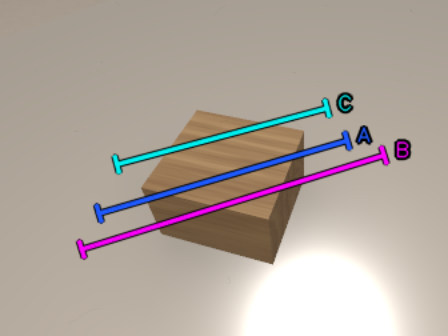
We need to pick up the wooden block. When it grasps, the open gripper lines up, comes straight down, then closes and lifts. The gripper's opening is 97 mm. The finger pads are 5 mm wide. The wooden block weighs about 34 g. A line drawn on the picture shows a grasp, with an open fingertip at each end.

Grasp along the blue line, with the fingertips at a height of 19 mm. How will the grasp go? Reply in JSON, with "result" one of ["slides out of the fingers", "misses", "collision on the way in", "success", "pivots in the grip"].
{"result": "success"}
